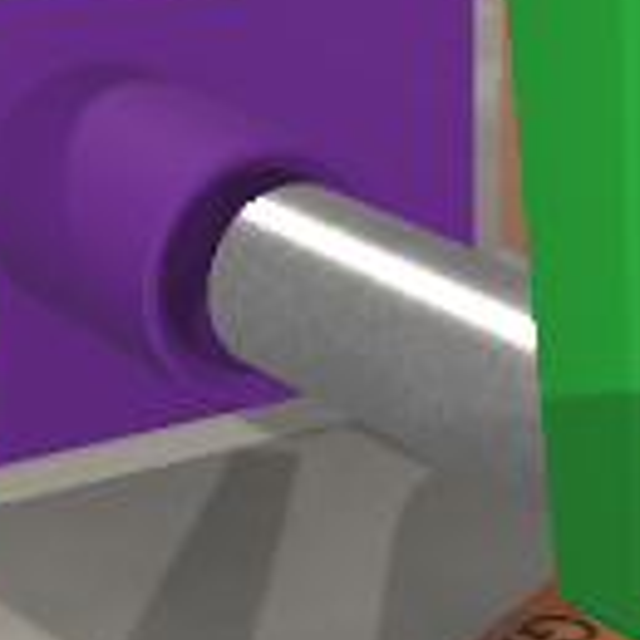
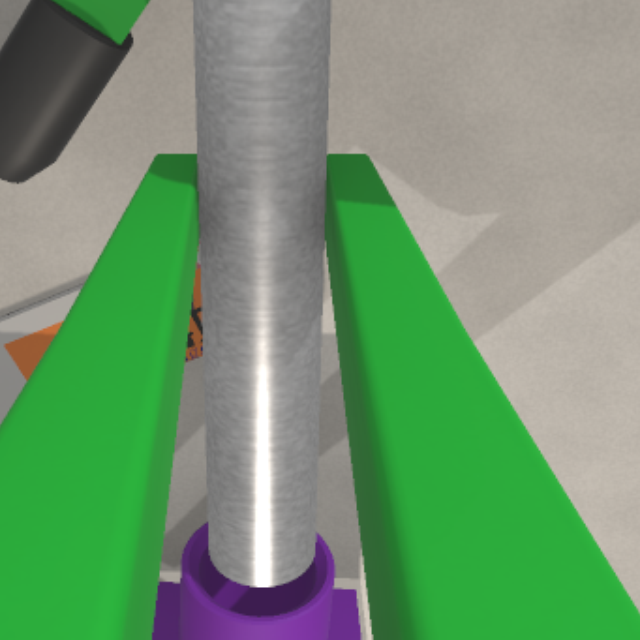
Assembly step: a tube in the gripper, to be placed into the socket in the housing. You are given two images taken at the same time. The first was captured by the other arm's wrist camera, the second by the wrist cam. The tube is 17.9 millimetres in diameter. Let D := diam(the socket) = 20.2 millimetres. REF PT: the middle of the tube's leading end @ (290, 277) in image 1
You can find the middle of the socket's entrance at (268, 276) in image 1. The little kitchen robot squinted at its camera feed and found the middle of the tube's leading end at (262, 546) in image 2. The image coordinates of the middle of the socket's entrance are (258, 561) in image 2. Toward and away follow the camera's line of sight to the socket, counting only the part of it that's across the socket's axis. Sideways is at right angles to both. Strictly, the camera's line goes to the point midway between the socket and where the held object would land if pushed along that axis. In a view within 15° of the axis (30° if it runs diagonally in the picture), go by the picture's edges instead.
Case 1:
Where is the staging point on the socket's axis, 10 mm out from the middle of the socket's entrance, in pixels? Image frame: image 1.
(324, 306)
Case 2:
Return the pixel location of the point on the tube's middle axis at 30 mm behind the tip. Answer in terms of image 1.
(489, 369)
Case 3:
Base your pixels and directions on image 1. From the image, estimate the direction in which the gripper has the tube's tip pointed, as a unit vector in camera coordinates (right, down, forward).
[-0.65, -0.29, 0.70]
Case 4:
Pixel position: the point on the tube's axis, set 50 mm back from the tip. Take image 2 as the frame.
(262, 284)
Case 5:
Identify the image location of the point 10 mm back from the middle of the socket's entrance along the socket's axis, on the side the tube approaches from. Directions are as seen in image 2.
(261, 515)
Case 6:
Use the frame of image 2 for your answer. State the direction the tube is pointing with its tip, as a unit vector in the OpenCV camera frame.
[0.00, 0.91, 0.41]
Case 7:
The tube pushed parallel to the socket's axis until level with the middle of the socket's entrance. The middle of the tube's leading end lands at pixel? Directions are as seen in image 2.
(260, 567)
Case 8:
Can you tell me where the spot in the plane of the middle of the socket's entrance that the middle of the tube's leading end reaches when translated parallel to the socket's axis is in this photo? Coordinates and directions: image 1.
(264, 264)
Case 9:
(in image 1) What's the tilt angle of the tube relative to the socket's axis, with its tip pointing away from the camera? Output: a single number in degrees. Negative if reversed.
-2.5
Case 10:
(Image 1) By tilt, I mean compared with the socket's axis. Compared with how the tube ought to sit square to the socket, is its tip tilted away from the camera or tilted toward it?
Toward it
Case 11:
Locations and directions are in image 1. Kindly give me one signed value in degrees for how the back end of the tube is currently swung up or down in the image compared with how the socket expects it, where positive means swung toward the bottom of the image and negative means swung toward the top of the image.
-1.6°
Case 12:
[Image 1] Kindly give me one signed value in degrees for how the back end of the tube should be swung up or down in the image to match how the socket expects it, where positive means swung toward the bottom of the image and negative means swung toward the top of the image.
+1.6°
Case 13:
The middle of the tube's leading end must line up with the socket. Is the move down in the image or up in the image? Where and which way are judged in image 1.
Down
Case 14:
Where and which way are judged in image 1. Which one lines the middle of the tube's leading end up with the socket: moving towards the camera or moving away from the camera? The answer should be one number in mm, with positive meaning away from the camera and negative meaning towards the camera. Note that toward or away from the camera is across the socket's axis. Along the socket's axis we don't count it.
+1.1
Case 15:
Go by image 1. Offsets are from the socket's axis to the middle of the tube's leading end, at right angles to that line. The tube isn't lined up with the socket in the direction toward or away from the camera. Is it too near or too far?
Too near
